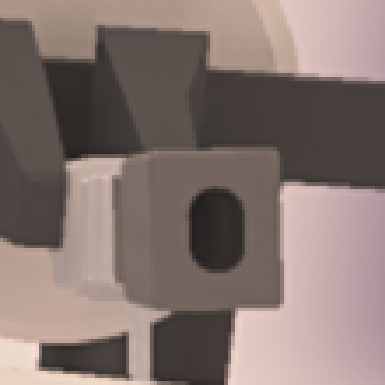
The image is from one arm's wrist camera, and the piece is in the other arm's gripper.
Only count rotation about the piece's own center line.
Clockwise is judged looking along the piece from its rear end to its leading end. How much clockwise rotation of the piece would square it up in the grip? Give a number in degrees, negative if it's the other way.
-5
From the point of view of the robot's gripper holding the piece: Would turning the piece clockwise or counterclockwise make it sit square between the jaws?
Counterclockwise
